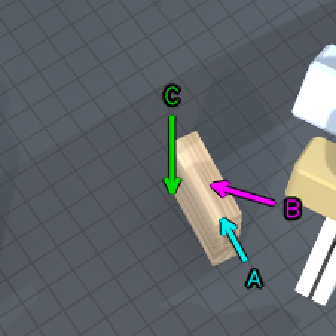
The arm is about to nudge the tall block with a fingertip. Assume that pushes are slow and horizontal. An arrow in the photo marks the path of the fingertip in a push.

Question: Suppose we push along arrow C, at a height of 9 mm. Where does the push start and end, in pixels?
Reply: From (171, 117) to (172, 191)

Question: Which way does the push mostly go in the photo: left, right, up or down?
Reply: down

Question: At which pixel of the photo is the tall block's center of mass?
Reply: (204, 200)

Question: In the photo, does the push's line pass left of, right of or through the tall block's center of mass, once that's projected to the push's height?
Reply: Left of it

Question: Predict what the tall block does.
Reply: It slides, and turns counterclockwise by about 20° (seen from above).
